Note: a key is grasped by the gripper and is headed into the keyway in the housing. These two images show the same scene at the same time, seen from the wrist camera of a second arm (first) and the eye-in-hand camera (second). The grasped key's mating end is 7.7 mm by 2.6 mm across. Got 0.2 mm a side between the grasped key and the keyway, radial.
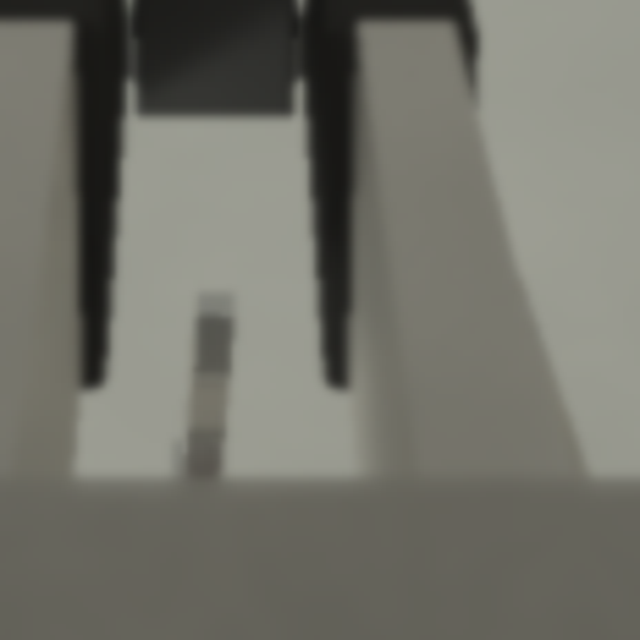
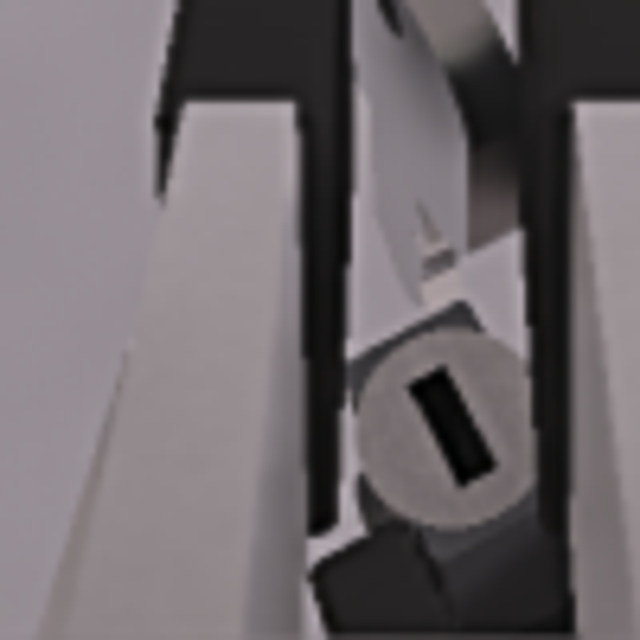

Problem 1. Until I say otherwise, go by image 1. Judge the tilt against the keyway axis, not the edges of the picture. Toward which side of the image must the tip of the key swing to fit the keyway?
Left
